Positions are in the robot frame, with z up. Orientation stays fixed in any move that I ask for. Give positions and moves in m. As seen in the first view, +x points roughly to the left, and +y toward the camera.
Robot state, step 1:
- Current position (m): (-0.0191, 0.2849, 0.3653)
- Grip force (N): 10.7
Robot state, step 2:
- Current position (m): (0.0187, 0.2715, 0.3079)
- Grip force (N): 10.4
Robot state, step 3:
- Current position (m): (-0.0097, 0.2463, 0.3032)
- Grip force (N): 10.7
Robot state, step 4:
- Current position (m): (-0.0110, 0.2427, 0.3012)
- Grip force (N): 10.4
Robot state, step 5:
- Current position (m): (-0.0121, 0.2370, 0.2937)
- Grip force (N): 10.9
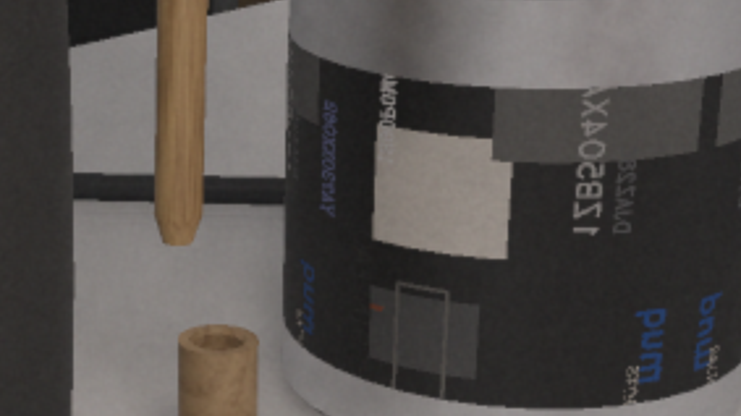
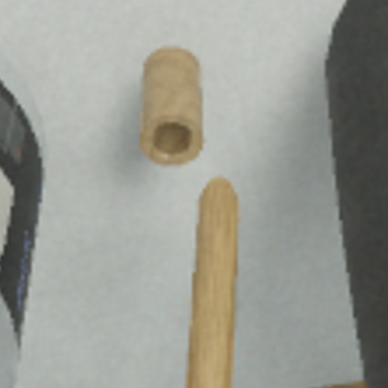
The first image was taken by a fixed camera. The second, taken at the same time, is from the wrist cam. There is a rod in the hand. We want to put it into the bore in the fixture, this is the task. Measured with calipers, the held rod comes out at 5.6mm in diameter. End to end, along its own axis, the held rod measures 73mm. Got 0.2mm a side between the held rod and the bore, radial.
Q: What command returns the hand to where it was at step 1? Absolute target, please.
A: (-0.0191, 0.2849, 0.3653)
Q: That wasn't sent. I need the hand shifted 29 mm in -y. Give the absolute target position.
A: (-0.0121, 0.2080, 0.2937)
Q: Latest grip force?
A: 10.9 N
